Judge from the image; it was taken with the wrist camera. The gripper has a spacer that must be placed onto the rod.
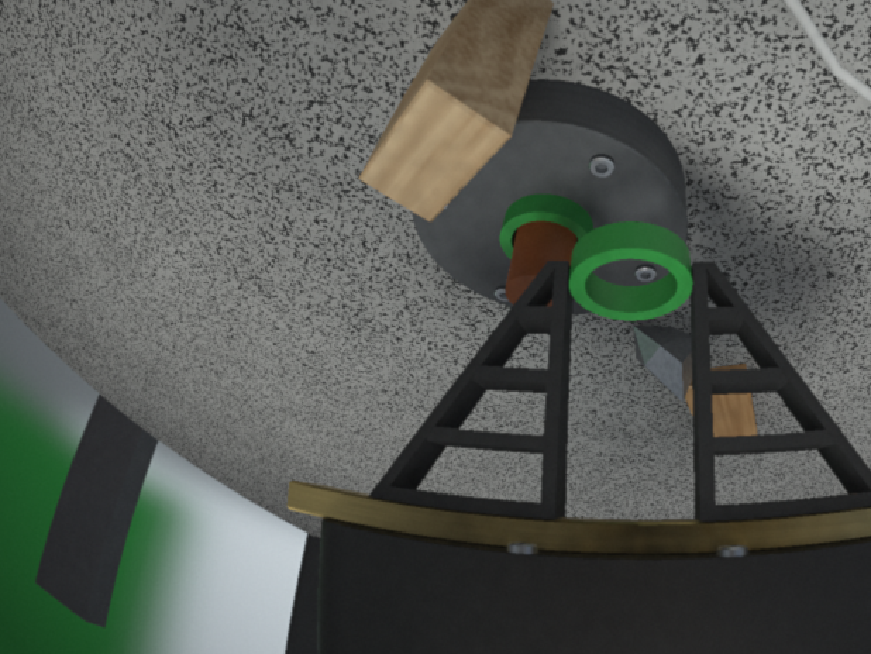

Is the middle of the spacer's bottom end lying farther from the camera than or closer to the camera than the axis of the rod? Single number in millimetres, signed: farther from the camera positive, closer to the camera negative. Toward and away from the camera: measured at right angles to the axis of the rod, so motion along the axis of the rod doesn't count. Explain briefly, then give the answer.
Leading end at [630, 260], rod at [537, 295]
Gap along the axis ≈ 5.3 mm
Pushed straight on, it lands at [631, 240]
Its miss has a component of 64.3 px closer to the camera
Scale that way ≈ 2.75 px/mm
Offset = 64.3 / 2.75 = 23.4 mm
=> -23.4
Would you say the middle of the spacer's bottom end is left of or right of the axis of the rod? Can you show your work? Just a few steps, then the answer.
Leading end at [630, 260], rod at [537, 295]
Gap along the axis ≈ 5.3 mm
Pushed straight on, it lands at [631, 240]
Its miss has a component of 87.9 px right
Scale that way ≈ 4.43 px/mm
Offset = 87.9 / 4.43 = 19.8 mm
=> right
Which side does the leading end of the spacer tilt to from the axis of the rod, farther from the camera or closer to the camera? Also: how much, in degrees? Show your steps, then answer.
If it were straight, the spacer would be seen about 50° from end-on
It's seen about 52° from end-on
Its tail end leans 52 - 50 = 2° farther from the camera, so its leading end points closer to the camera
=> 2° closer
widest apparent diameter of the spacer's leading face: 118 px
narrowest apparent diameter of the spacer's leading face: 73 px
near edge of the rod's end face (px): [537, 275]
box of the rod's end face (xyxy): [505, 275, 570, 314]
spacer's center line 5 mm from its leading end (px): [630, 279]
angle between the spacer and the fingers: 14°
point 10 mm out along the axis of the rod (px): [532, 330]
